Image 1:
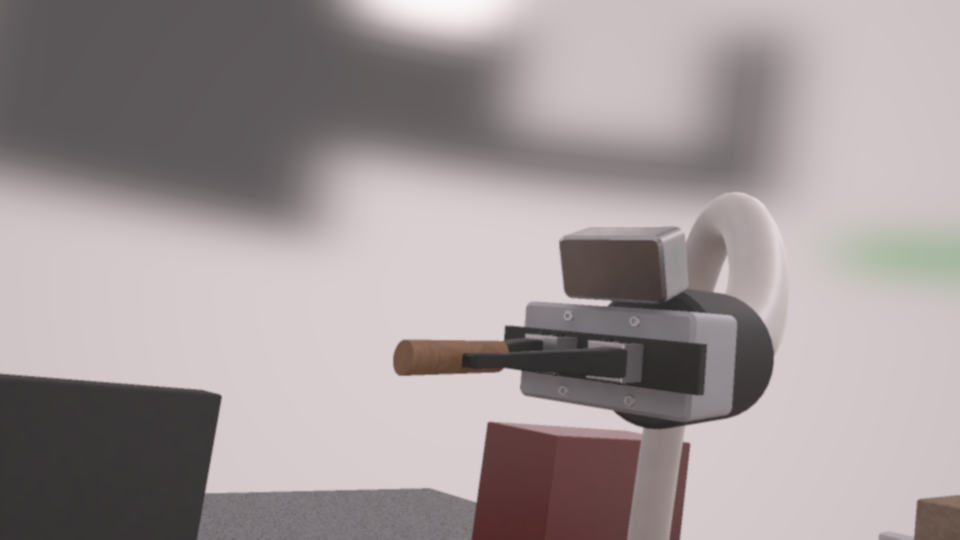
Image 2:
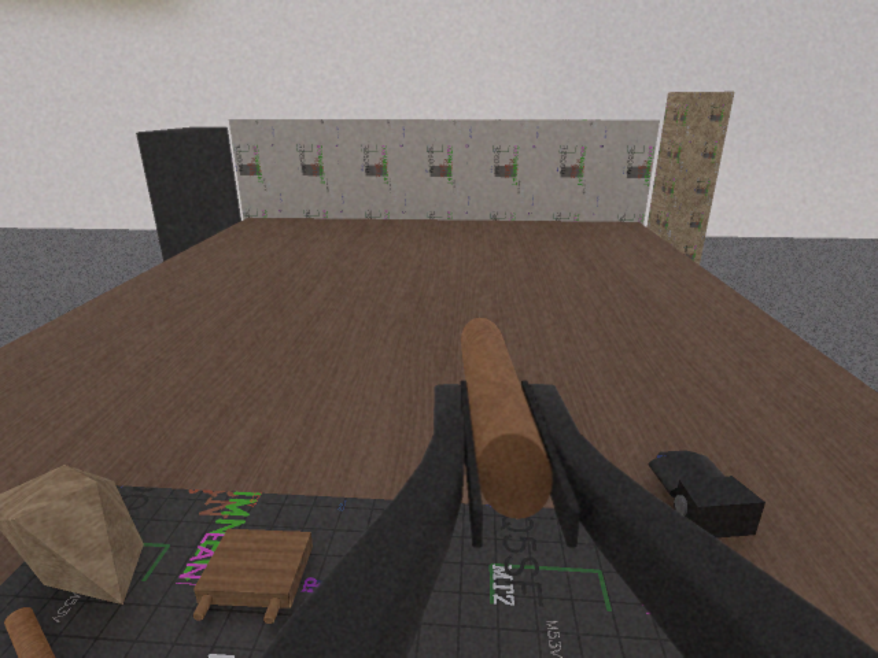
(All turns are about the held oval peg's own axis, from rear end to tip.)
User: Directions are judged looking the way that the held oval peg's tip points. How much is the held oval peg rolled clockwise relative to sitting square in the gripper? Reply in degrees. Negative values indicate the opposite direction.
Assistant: -15
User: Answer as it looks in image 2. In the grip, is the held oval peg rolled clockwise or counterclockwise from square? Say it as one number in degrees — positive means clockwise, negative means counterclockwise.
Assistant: -15
